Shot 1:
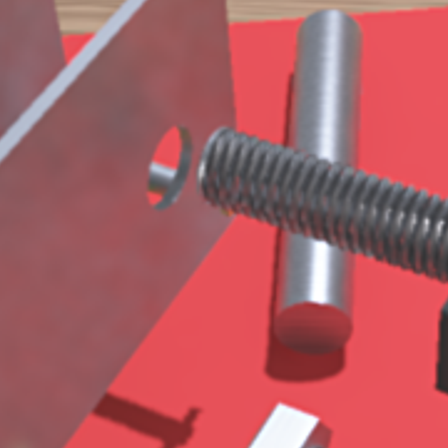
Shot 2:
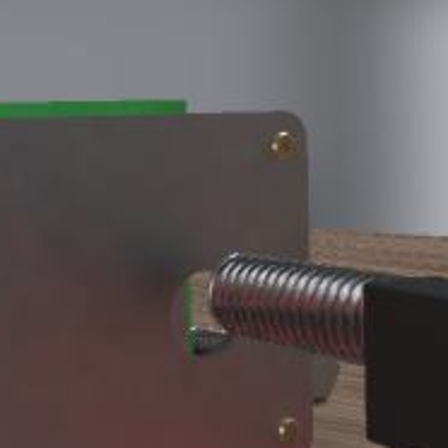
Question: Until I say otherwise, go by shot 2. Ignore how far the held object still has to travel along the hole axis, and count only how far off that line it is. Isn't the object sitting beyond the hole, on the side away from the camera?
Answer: No

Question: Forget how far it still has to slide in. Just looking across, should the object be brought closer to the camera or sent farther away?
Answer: farther away

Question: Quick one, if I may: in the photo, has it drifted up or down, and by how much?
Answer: Up, 4.1 mm

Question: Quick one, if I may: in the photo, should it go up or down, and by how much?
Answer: Down, 4.1 mm
